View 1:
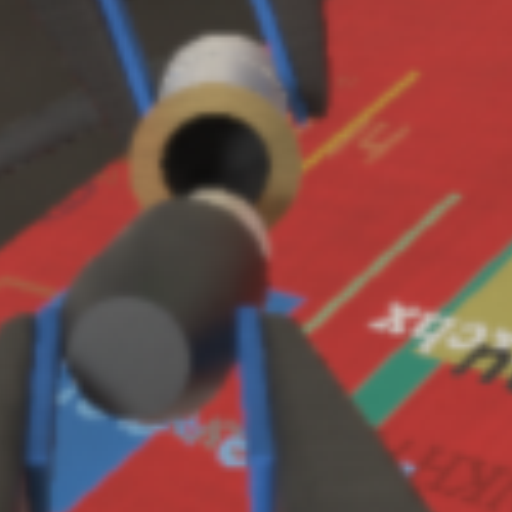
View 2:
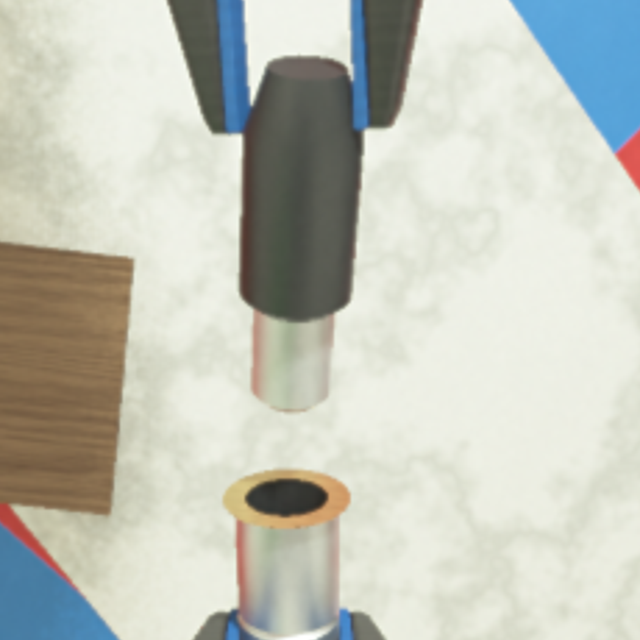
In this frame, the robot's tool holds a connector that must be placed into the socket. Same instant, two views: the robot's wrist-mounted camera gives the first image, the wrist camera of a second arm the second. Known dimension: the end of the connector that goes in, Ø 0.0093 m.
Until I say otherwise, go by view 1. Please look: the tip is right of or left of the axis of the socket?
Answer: Right

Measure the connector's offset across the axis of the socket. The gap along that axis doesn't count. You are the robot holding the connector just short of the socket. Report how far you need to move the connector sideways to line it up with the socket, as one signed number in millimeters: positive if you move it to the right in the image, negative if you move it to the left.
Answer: -0.9 mm

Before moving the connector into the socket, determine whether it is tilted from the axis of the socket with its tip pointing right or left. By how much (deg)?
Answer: Right, 7°

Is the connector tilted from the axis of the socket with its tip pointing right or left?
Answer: Right

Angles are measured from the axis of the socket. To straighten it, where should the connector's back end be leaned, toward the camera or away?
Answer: It should be leaned away from the camera.

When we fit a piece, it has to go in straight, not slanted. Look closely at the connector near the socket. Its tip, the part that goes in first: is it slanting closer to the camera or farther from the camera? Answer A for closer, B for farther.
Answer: B
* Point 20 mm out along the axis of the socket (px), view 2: (283, 338)

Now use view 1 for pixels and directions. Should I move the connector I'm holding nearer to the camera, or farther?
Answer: I should move it nearer.

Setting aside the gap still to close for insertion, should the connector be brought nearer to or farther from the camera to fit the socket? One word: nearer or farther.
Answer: nearer
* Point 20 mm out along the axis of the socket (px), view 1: (204, 240)
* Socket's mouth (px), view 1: (215, 165)
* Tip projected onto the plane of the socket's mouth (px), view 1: (220, 201)
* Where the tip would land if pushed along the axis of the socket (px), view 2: (291, 484)
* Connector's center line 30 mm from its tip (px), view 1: (152, 326)
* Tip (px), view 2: (289, 398)
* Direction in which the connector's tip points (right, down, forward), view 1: [0.19, -0.04, 0.98]
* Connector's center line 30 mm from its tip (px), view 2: (302, 154)
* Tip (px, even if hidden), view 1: (215, 243)
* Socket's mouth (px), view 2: (286, 497)

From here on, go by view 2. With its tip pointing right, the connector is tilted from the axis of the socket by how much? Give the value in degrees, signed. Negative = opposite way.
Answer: -3

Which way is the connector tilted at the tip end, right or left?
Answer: Left

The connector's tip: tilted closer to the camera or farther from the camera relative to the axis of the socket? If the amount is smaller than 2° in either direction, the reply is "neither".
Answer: Farther
